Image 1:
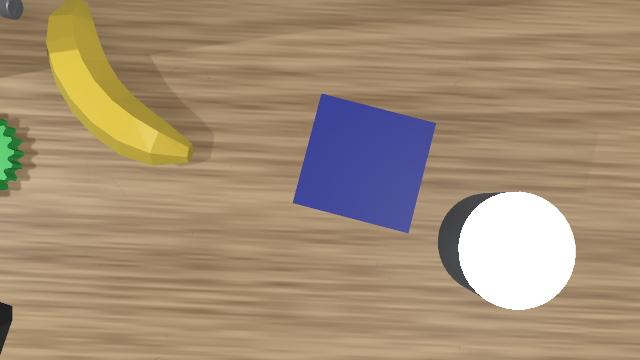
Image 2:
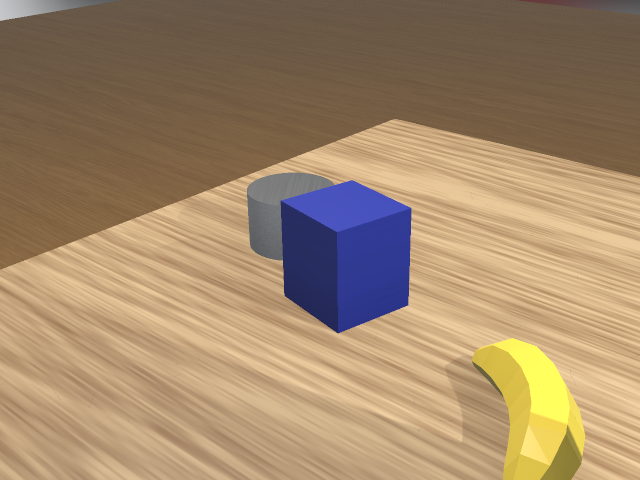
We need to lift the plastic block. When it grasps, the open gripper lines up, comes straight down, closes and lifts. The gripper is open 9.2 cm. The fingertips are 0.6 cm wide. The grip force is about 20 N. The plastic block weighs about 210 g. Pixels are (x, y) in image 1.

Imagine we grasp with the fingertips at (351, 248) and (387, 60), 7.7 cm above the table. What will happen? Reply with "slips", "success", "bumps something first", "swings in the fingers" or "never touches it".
never touches it
